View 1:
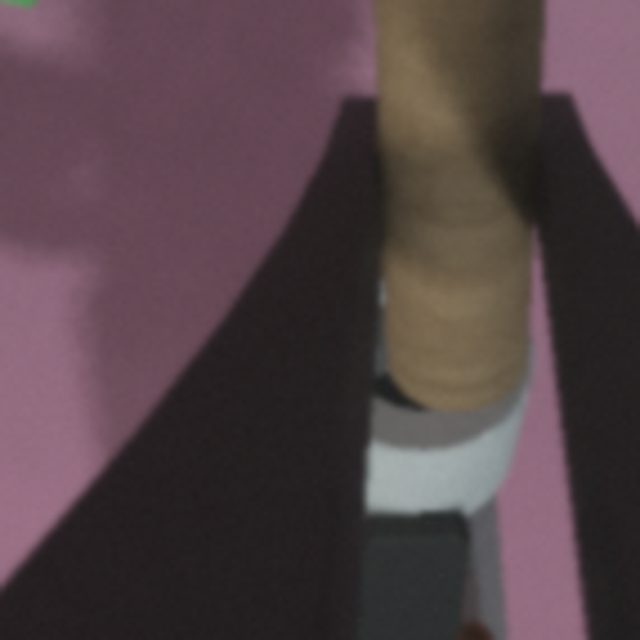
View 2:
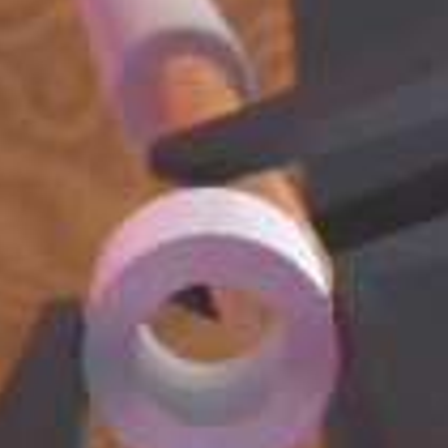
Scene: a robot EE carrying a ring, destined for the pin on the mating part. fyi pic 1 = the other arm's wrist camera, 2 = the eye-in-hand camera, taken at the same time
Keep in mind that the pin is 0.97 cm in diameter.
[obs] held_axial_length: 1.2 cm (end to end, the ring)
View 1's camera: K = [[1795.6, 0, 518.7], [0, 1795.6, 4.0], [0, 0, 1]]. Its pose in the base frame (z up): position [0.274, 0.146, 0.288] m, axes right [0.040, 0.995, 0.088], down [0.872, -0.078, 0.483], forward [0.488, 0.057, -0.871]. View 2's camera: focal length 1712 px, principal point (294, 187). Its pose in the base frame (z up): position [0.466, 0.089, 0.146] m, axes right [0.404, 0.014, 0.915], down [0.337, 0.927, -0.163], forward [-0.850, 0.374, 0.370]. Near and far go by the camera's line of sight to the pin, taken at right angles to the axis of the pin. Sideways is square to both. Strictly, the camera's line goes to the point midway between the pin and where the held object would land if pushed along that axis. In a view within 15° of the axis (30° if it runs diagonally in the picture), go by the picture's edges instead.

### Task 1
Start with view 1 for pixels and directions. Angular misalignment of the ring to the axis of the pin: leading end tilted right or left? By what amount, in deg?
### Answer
5° right
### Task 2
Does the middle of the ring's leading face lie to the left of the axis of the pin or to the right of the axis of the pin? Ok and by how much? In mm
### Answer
2.7 mm left
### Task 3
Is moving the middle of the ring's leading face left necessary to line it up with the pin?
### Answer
no
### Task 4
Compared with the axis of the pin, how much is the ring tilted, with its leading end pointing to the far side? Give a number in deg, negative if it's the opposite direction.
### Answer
-7
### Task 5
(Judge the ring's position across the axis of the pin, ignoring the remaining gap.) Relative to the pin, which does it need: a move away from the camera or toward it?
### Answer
toward
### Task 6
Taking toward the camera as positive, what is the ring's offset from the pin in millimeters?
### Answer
-5.9 mm
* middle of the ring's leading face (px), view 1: (419, 347)
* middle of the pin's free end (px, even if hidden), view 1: (457, 370)
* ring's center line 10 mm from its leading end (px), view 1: (409, 414)
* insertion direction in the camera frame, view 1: [0.03, -0.74, -0.67]
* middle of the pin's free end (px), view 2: (277, 294)
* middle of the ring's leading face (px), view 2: (208, 299)
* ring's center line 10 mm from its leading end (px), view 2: (210, 345)
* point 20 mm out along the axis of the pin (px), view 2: (330, 408)
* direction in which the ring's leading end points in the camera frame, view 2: [-0.06, -0.25, 0.97]
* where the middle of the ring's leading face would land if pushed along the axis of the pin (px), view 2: (199, 273)
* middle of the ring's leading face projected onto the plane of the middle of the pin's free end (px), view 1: (418, 303)
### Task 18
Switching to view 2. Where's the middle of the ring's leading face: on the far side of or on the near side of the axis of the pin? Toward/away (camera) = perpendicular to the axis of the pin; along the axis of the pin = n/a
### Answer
near side
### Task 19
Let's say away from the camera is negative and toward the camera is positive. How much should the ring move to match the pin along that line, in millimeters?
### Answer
-4.2 mm
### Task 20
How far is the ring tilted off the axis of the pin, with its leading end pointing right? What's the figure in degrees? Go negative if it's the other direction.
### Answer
5
